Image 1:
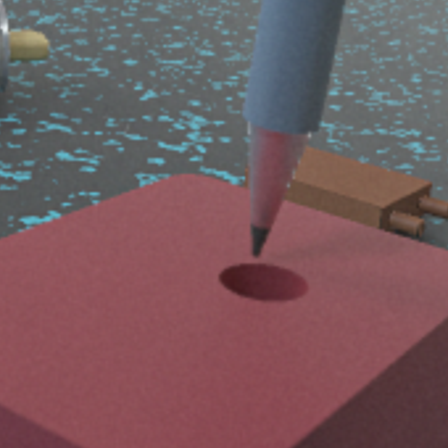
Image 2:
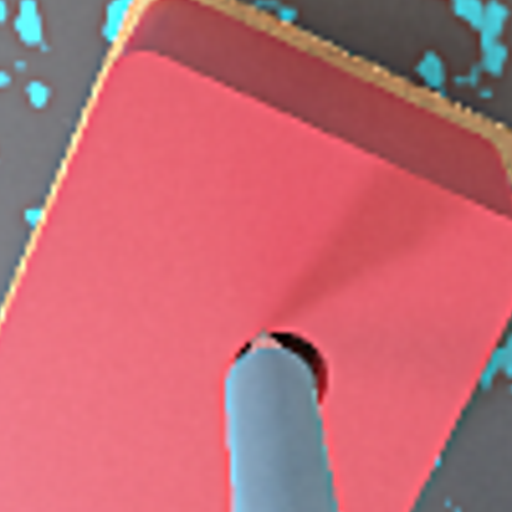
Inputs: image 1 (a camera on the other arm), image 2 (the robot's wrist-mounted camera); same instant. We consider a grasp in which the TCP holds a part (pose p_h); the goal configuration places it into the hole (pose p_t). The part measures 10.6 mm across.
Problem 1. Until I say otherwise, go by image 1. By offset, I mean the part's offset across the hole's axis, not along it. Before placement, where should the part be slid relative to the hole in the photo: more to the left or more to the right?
It should be slid more to the right.
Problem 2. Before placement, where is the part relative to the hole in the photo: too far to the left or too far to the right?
It's too far to the left.
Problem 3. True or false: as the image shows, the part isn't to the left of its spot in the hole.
False
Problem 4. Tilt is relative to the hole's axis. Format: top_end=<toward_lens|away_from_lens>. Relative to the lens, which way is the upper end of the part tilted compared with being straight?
top_end=toward_lens
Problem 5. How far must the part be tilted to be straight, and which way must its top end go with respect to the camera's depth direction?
2 degrees, top end away from the camera
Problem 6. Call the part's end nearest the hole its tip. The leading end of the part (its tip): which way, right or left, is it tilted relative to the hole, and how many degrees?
Left, 4°
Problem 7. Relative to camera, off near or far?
Far
